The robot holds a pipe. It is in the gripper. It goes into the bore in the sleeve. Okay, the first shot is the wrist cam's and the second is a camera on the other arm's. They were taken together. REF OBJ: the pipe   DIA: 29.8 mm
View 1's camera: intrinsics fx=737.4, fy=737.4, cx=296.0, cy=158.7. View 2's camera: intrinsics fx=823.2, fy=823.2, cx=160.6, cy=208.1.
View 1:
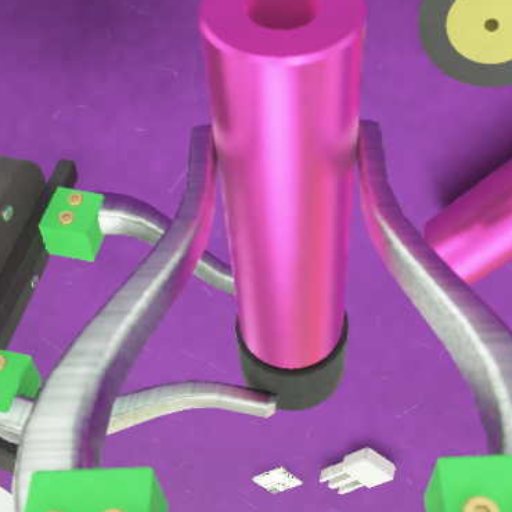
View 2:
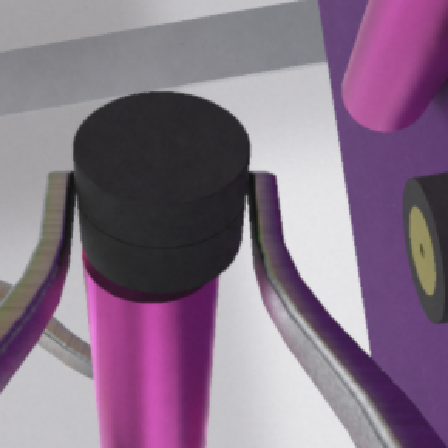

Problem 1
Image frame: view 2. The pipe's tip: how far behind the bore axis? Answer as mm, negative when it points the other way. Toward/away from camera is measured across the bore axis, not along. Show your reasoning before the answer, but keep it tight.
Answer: View 2: tip at [151, 249], bore at [161, 232]
View 1: tip at [291, 320], bore at [291, 323]
Let g be the gap along the axis, d the offset away from view 2's camera, and s the offset to the right in view 2
s ≈ -2.0 mm
In view 2 it looks 3.6 mm out along the axis: 0.69 g - 0.72 d - 0.01 s = 3.6
In view 1 it looks -0.1 mm across the axis (right is positive): 0.98 d + 0.21 s = -0.1
Solving: g = 5.5 mm, d = 0.3 mm
Answer: +0.3
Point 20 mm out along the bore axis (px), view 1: [290, 287]
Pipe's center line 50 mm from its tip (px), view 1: [288, 215]
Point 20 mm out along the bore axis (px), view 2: [161, 293]
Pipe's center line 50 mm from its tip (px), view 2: [153, 382]
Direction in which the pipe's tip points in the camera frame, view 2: [0.00, -0.71, -0.70]
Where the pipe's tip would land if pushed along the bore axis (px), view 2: [151, 231]
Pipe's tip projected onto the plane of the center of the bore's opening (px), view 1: [291, 329]
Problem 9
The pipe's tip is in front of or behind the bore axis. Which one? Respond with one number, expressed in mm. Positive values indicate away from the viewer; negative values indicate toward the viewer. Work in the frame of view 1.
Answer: -2.1
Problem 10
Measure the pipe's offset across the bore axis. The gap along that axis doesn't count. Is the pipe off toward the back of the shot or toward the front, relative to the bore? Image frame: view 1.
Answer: Toward the front
